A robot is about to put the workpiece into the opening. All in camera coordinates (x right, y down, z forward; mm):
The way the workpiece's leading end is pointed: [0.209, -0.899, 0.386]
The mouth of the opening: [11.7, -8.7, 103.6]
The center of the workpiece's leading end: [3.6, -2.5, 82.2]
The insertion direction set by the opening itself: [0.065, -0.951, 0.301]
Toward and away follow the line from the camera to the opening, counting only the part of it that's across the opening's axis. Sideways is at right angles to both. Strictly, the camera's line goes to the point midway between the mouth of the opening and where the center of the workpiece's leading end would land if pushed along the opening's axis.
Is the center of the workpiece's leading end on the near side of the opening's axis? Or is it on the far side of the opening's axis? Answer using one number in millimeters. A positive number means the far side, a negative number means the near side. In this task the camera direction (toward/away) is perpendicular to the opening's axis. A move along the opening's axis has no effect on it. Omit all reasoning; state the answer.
-18.9
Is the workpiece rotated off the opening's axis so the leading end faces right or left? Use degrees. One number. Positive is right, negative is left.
+8
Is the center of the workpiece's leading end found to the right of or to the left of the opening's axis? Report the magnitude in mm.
Left, 6.1 mm
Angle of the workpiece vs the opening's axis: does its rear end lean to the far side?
No
